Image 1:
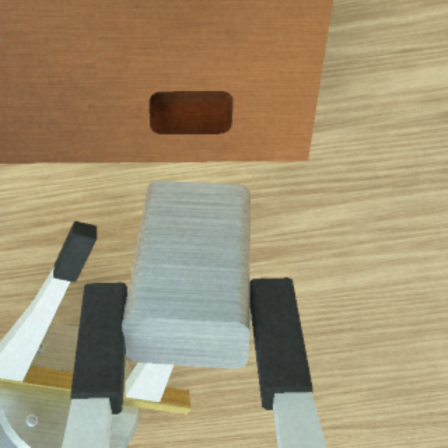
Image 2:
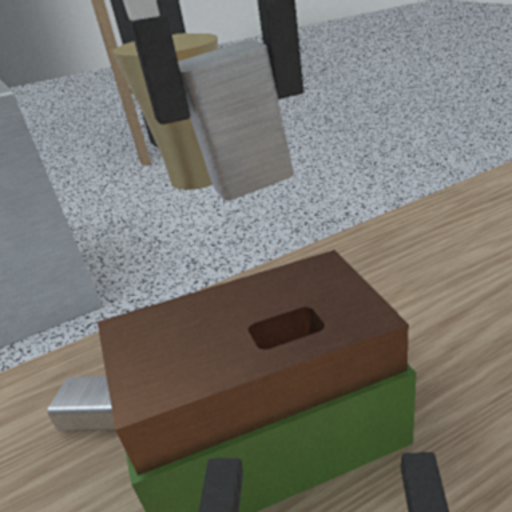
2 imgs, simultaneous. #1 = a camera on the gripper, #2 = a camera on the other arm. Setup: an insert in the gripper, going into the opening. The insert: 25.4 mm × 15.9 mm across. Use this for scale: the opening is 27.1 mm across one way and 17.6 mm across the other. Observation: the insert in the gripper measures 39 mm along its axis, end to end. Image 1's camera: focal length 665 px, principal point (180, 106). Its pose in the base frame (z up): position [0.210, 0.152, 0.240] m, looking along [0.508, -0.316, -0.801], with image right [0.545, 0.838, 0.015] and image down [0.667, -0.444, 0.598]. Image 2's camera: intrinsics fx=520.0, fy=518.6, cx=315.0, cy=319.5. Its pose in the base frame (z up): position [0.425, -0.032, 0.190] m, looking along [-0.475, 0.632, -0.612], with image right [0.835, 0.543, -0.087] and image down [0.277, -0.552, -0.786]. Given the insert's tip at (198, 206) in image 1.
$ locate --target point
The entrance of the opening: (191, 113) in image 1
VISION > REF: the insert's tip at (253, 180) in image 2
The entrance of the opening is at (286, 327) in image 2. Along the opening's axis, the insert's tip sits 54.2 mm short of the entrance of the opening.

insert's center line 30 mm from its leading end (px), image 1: (189, 306)
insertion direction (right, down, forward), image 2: [0.09, 0.79, 0.61]
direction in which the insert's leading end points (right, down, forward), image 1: [0.09, -0.60, 0.80]
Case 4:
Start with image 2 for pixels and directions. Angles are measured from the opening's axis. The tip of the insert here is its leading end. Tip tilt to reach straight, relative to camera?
2° toward the camera.
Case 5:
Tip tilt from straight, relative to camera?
2° away from the camera.
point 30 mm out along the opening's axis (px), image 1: (193, 176)
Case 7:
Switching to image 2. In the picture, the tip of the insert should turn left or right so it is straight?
left
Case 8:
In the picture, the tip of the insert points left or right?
right
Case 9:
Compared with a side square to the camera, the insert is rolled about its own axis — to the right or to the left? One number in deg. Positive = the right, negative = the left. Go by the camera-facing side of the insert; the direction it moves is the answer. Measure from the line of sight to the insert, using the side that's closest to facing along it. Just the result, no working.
14
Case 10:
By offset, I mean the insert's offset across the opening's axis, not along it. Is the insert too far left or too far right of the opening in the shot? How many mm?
Left, 3.0 mm
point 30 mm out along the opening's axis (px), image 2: (275, 259)
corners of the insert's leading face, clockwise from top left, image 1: (146, 180), (251, 184), (248, 230), (149, 225)
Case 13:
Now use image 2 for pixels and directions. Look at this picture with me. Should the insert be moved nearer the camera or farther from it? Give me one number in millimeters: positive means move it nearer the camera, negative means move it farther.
+11.8 mm
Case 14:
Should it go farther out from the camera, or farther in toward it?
Farther in toward the camera, 11.8 mm.
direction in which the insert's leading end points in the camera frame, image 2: [0.18, 0.75, 0.64]
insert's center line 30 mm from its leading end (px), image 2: (227, 87)
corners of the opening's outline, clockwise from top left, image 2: (245, 325), (309, 304), (328, 328), (260, 352)
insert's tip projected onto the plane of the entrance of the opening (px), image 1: (192, 82)
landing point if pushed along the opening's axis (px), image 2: (275, 310)
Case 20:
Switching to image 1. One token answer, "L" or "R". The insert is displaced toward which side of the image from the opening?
R
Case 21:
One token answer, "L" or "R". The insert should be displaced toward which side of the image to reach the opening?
L
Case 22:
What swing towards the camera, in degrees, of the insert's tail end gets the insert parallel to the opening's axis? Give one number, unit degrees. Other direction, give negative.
0
